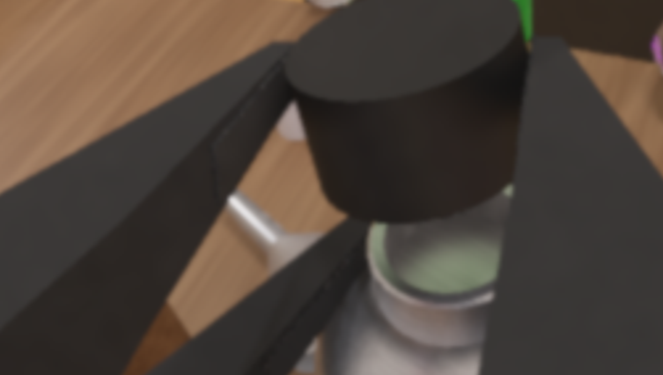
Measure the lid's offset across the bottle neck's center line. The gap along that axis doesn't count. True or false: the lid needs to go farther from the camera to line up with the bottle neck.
True
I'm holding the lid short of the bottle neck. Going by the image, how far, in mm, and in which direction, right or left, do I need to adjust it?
1.7 mm, right
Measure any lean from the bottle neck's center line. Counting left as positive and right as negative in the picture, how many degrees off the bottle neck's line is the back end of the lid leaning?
5°
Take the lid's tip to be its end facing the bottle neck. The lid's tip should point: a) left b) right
a
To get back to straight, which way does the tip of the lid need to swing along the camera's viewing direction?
Away from the camera
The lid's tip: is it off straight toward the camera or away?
Toward, by 12°.
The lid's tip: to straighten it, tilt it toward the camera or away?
Away, by 12°.
